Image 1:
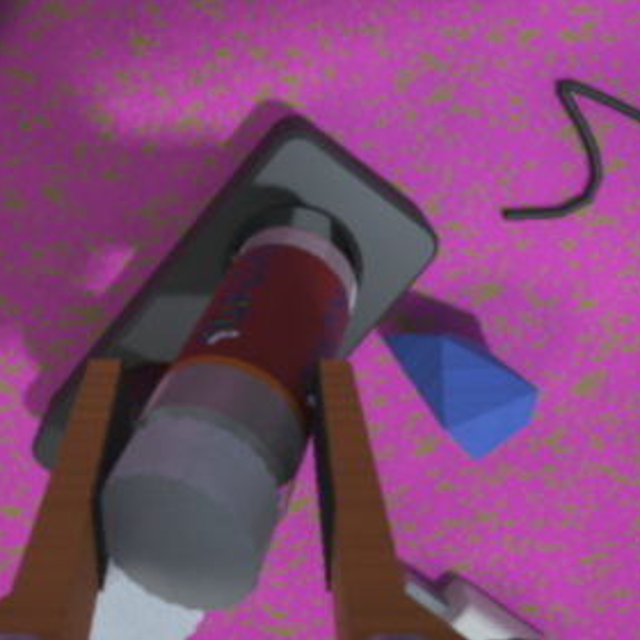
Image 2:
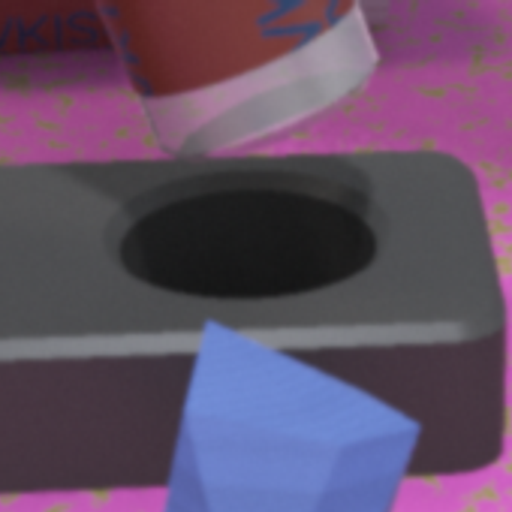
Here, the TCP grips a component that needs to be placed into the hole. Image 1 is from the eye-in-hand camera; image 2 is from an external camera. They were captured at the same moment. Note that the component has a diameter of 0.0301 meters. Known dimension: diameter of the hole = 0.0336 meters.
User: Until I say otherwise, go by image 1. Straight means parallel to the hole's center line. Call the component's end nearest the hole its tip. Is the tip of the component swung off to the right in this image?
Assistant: Yes.
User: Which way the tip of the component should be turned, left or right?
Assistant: It should be turned to the left.
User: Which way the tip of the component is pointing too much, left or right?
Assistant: It points too much to the right.
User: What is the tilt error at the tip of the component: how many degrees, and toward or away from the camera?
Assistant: 7° toward the camera
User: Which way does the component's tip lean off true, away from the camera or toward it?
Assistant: Toward
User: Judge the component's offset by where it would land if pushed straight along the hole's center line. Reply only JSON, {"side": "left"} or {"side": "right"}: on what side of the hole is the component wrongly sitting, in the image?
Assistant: {"side": "right"}
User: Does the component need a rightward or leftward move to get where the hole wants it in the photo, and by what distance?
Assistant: Leftward, 1.0 mm
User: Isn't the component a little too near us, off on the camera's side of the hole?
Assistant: Yes
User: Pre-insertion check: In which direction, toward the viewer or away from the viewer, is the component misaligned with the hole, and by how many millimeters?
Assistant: Toward the viewer, 4.7 mm
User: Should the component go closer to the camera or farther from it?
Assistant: Farther
